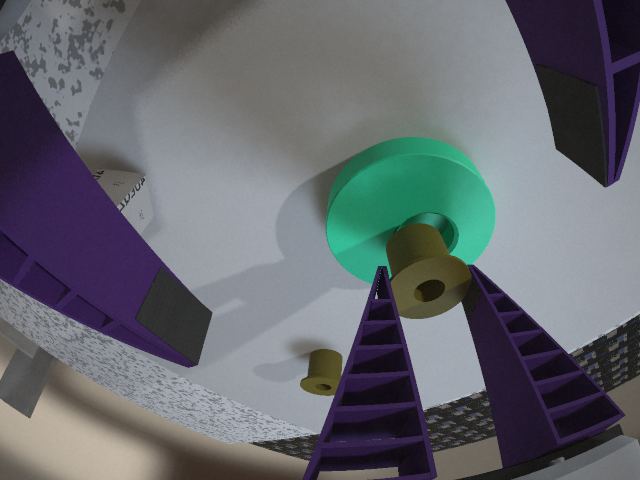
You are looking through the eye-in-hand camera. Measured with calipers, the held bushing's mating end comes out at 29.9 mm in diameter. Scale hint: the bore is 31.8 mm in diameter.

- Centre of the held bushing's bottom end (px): (414, 246)
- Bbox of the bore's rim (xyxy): [395, 215, 455, 262]
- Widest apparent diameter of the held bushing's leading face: 58 px
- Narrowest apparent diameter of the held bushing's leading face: 43 px
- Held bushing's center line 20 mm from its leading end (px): (423, 274)
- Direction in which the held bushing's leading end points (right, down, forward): [-0.01, -0.62, 0.78]
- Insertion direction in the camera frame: [0.10, -0.66, 0.75]
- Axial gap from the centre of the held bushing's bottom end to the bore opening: 3 mm
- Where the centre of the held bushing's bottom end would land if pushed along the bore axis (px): (413, 243)
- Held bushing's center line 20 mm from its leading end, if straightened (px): (419, 275)

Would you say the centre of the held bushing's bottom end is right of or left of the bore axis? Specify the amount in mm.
6 mm left

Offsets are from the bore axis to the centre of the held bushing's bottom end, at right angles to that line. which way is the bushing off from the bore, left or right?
left

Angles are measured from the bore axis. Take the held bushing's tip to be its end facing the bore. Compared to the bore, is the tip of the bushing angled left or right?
Left.

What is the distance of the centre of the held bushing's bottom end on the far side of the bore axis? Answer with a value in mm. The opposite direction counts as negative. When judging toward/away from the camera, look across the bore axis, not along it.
0

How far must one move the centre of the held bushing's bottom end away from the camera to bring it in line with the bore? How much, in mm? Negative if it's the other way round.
0
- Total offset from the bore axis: 6 mm
